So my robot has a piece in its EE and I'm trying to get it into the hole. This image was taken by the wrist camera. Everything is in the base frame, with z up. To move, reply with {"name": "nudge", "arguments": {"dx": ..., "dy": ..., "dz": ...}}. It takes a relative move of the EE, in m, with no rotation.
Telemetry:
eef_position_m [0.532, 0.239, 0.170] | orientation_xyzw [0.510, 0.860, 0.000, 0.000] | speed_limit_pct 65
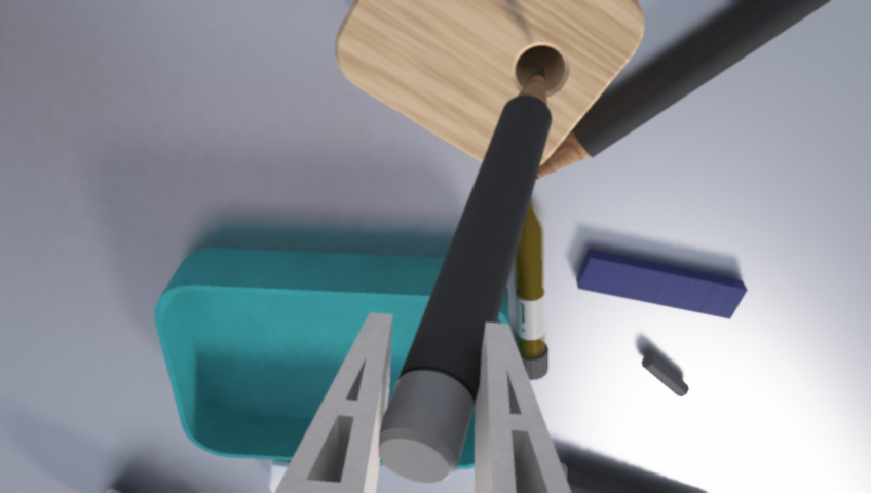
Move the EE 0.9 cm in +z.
{"name": "nudge", "arguments": {"dx": 0.000, "dy": 0.000, "dz": 0.009}}
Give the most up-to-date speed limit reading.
65%
